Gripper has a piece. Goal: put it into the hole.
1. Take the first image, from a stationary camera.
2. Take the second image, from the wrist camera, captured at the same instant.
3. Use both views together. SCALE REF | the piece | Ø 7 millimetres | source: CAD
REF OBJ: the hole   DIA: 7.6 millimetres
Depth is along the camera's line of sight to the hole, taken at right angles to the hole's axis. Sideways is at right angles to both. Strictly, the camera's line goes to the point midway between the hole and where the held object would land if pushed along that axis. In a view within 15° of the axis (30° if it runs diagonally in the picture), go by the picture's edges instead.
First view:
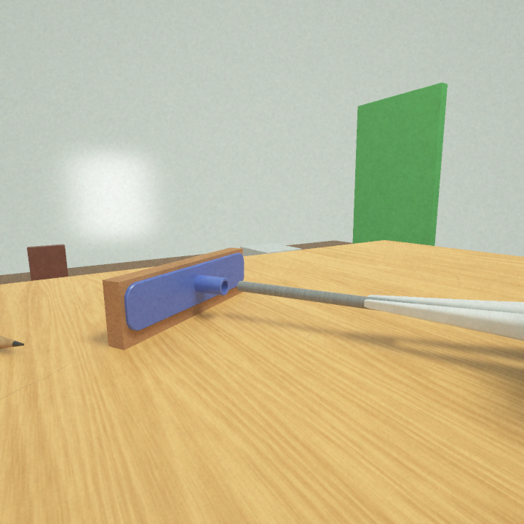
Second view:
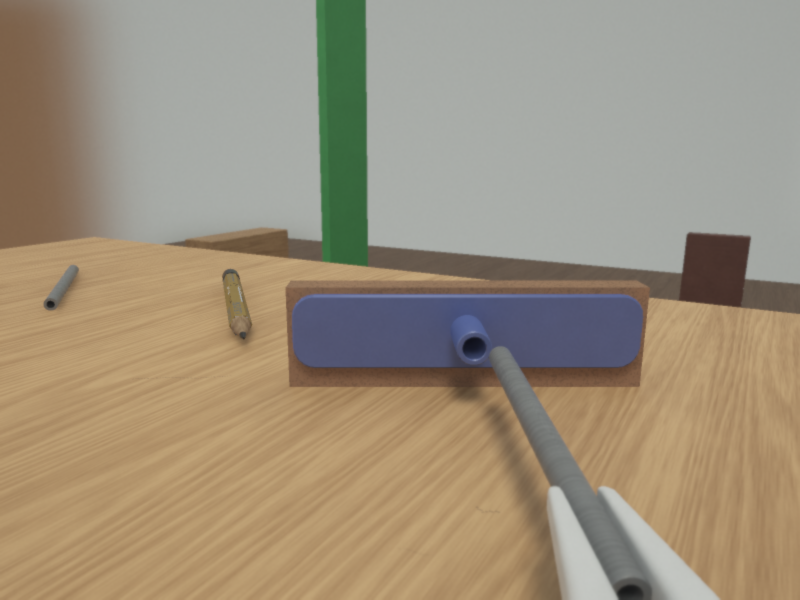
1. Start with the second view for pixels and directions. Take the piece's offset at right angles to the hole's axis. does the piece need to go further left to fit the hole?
yes

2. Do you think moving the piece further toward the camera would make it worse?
No

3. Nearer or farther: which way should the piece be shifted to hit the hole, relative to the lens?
Nearer
